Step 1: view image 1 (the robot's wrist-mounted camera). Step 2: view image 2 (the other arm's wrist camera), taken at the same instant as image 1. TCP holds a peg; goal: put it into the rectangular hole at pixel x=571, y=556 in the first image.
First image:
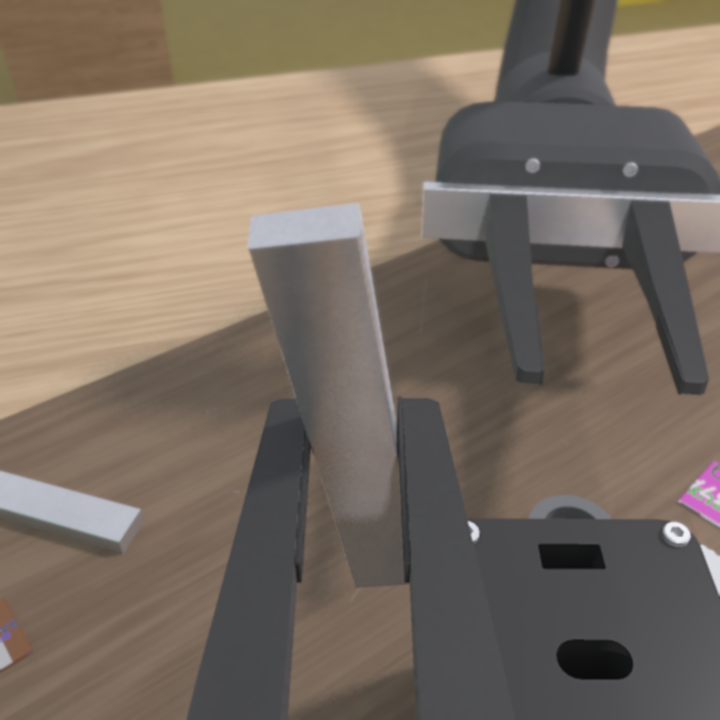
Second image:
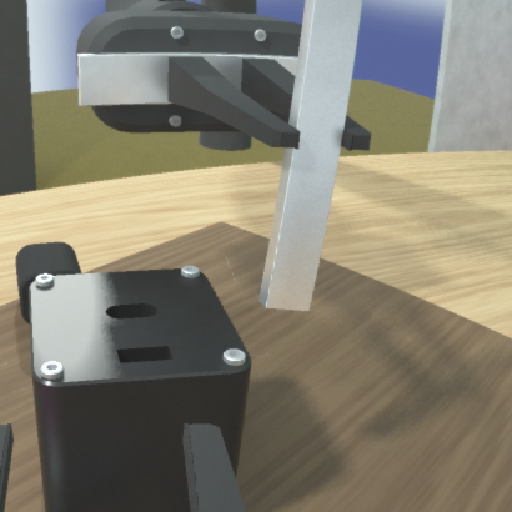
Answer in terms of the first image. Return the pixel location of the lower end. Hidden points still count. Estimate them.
(387, 571)
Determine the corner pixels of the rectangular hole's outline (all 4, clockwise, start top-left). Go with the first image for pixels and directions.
(537, 543), (599, 543), (606, 569), (542, 569)
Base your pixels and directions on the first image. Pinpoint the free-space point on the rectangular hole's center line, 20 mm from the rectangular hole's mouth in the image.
(587, 500)
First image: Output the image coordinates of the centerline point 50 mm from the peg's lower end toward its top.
(354, 435)
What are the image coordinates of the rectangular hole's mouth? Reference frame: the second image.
(144, 354)
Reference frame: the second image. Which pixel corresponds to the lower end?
(284, 305)
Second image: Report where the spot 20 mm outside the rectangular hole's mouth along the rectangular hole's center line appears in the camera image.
(145, 288)
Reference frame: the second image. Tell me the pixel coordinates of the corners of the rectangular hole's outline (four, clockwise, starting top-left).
(116, 349), (168, 345), (173, 359), (119, 363)
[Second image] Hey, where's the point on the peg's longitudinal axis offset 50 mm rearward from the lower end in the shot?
(315, 134)
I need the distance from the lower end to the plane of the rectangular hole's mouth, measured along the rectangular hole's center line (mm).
7.5 mm
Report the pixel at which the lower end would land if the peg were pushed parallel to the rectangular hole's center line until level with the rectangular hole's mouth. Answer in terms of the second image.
(281, 328)
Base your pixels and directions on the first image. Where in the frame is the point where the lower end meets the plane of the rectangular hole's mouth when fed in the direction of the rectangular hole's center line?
(386, 591)
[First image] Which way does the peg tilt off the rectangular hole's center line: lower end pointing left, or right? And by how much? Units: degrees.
Right, 5°
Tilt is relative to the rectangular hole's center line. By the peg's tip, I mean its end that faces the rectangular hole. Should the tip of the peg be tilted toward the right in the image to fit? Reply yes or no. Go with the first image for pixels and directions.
no
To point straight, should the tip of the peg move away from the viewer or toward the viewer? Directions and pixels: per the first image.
toward
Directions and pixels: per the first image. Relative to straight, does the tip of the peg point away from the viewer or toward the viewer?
away
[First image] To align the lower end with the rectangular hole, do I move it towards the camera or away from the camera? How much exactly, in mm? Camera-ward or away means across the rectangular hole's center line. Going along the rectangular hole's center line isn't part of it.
Away, 19.1 mm
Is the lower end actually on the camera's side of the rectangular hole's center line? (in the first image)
Yes
